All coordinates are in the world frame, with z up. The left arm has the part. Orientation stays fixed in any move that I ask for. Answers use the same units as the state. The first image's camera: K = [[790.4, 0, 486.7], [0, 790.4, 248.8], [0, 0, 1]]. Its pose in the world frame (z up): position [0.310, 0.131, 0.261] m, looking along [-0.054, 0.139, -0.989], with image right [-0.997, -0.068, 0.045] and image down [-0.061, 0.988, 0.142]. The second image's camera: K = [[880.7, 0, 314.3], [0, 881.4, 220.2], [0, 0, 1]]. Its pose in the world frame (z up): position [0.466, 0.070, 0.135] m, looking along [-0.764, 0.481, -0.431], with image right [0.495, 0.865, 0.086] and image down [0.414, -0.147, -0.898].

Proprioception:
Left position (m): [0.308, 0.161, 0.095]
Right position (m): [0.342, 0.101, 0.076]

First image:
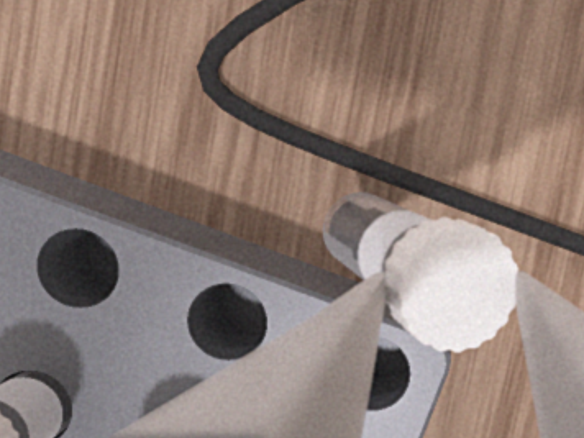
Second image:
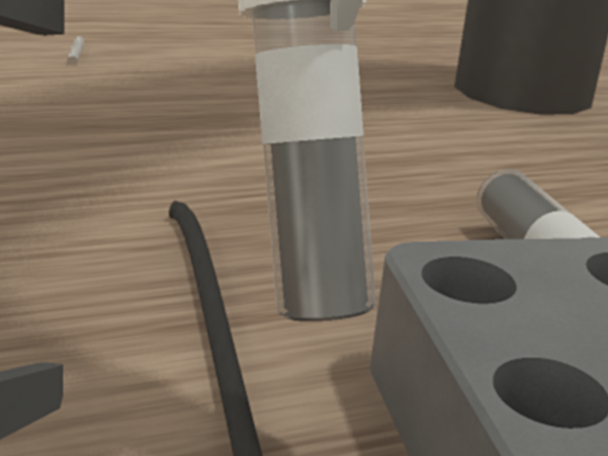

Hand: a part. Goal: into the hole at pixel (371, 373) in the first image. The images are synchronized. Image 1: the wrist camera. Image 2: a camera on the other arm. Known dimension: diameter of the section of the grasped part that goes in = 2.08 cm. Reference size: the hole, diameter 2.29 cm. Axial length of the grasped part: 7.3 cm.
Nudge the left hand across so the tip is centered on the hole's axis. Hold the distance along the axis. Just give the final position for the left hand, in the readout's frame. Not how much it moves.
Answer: [0.303, 0.204, 0.095]
